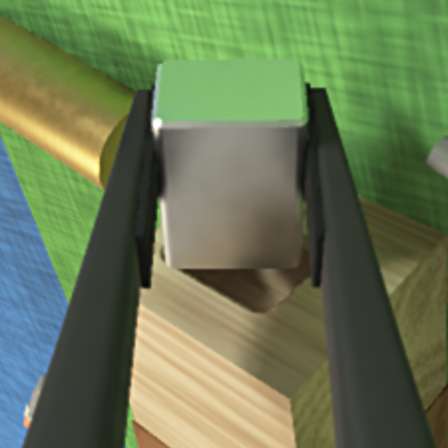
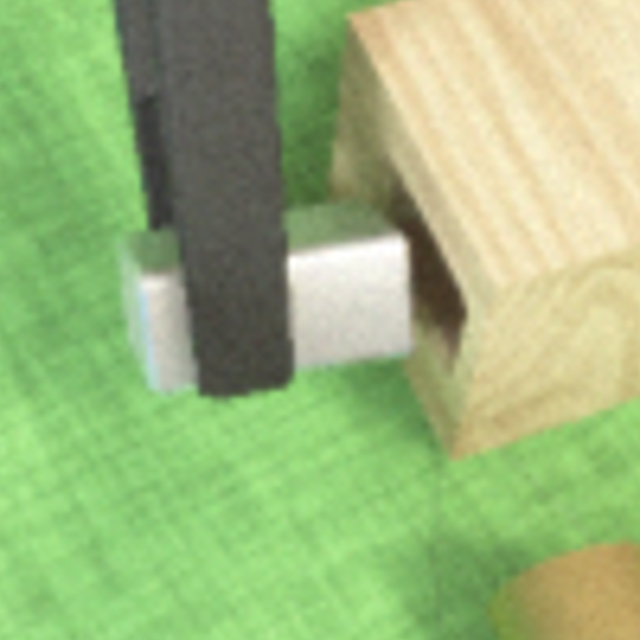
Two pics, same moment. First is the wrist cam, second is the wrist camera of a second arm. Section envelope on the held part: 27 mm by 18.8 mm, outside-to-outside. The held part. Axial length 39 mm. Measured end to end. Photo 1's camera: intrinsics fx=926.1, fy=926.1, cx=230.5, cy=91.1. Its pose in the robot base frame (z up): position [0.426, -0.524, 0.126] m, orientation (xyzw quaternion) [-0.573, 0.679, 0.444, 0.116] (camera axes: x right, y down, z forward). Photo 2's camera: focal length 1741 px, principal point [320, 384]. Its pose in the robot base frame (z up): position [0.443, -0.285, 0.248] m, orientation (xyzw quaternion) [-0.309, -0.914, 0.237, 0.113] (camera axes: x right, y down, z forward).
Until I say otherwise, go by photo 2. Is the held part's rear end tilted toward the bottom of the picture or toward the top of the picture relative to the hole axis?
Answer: Up
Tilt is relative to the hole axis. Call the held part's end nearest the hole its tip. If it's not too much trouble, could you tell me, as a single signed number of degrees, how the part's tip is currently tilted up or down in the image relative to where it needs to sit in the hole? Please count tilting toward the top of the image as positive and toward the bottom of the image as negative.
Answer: -8°
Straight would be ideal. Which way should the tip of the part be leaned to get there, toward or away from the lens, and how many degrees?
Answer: Away from the lens, 3°
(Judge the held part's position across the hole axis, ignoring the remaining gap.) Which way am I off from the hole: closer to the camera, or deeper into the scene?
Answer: Closer to the camera.
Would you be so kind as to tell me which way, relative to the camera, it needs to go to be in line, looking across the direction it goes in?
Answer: Away from the camera
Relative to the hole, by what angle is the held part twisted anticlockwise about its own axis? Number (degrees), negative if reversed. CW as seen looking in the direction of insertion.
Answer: +41
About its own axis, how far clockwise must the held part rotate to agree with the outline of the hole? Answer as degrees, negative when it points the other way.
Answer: +41
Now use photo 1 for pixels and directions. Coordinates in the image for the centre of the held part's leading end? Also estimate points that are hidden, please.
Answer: [233, 235]
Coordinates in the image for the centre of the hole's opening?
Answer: [243, 252]
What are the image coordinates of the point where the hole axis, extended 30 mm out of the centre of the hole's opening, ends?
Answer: [225, 136]
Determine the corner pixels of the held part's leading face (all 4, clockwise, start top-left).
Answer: [174, 205], [293, 204], [297, 267], [169, 268]
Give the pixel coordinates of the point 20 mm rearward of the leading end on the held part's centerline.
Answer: [231, 165]
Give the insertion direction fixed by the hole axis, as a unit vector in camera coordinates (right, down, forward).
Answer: [0.12, 0.83, 0.54]
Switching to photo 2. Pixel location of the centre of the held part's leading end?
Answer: [388, 274]
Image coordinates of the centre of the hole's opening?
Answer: [416, 264]
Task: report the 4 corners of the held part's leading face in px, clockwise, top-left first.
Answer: [362, 202], [407, 238], [416, 351], [372, 307]
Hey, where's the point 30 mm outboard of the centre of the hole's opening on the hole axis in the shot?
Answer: [233, 321]
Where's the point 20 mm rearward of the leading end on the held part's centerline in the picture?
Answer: [259, 294]
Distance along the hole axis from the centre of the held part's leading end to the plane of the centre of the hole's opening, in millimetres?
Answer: 5.2 mm
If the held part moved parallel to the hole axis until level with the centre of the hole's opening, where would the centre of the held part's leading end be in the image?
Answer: [419, 264]
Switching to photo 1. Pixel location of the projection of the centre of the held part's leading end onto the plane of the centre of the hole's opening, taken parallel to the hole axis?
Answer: [236, 254]
